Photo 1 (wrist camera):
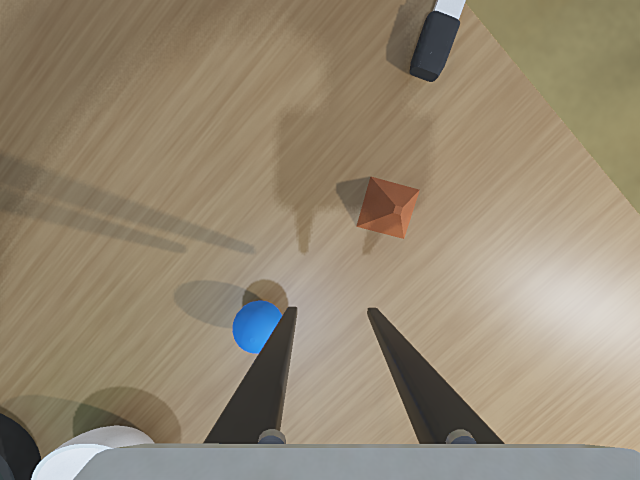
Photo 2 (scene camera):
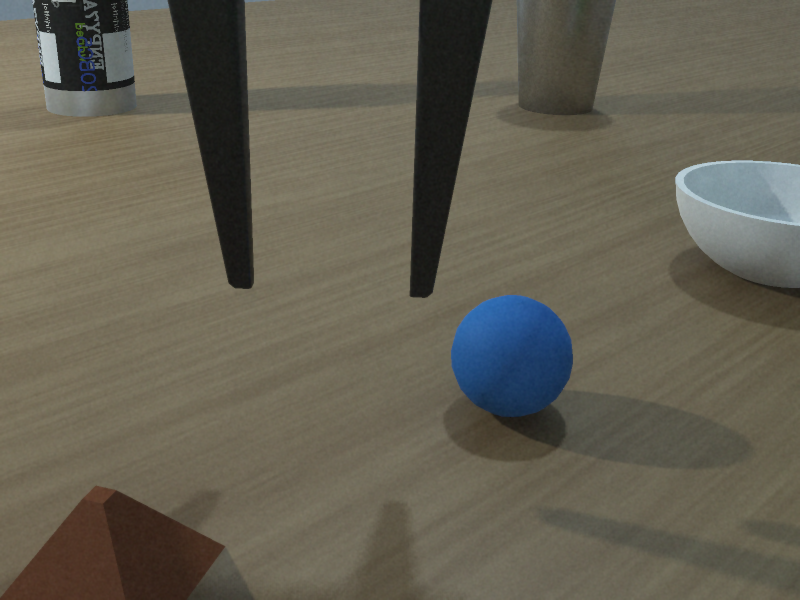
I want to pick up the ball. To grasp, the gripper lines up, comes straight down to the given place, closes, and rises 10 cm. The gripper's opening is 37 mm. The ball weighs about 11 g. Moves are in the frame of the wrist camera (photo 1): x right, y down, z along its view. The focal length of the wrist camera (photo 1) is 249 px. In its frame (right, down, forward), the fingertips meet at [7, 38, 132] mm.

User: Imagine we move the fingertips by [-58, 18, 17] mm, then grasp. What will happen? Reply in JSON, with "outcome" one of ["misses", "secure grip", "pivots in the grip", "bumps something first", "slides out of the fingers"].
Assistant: {"outcome": "bumps something first"}
